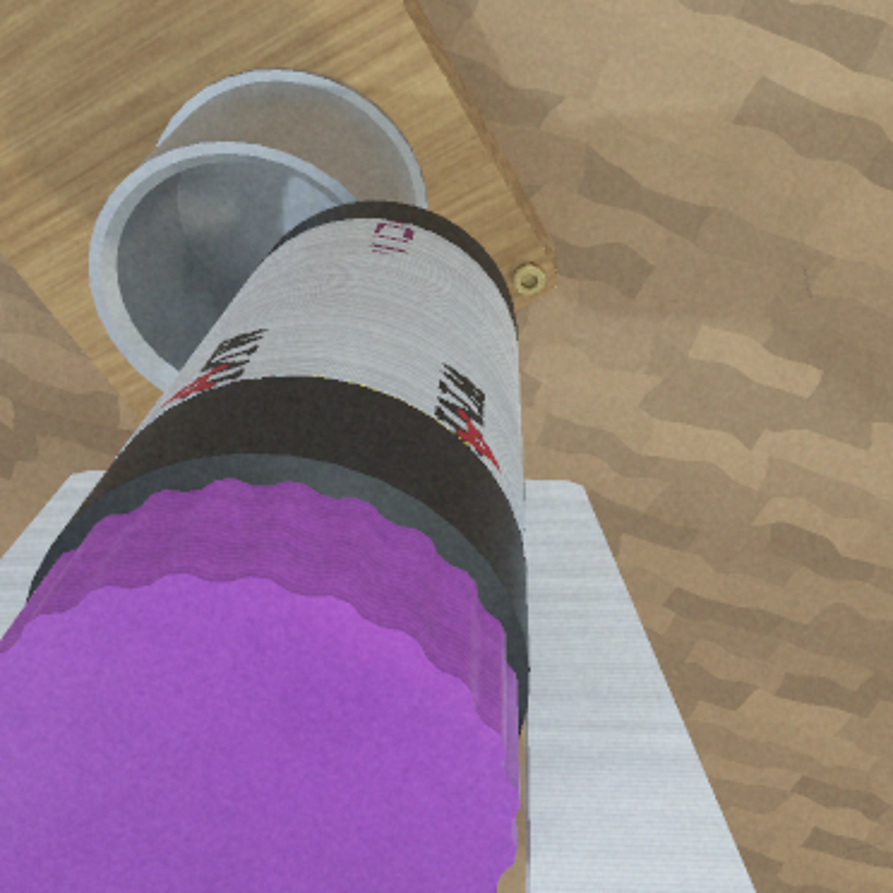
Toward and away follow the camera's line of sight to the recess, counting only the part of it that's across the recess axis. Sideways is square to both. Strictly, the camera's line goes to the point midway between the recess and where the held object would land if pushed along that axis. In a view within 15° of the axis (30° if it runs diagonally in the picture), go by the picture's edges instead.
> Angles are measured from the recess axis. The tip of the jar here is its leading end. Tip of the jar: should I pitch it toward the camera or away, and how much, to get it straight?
Toward, 6°
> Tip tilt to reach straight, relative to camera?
6° toward the camera.
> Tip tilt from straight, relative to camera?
6° away from the camera.
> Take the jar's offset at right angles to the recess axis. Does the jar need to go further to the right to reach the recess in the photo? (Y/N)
N
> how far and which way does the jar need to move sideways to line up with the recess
23.0 mm left
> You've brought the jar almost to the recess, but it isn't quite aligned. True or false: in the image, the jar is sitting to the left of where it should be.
False
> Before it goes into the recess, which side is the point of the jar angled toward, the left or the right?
It's angled toward the right.
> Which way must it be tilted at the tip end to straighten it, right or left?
left
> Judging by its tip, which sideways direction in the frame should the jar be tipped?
Left
